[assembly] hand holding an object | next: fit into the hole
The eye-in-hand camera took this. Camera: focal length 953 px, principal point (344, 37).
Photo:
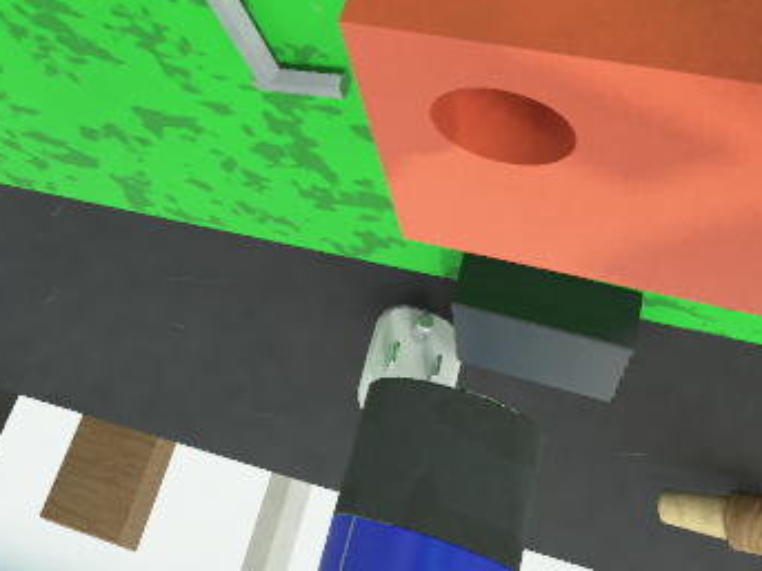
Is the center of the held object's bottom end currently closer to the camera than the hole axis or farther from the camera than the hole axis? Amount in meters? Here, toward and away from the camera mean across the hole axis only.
Closer, 0.0049 m
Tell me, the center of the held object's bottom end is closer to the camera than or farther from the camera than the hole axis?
Closer
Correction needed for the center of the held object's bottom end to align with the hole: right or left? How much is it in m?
Left, 0.0017 m
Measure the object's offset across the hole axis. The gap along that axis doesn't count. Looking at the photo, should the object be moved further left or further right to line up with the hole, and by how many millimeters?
Further left, 1.7 mm
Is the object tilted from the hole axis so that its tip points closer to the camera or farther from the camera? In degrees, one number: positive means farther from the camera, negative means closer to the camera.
0
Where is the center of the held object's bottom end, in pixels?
(455, 407)
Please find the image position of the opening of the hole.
(501, 128)
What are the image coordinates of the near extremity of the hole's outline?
(509, 91)
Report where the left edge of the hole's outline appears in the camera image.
(430, 110)
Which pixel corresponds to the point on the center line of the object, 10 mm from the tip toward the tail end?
(424, 541)
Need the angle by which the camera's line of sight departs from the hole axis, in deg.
62°
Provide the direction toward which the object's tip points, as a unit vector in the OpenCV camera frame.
[0.29, -0.81, 0.51]
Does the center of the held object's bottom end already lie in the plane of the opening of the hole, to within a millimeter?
No
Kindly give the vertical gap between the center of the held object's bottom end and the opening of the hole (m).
0.0284 m
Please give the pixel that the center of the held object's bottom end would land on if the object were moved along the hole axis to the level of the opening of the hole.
(524, 109)
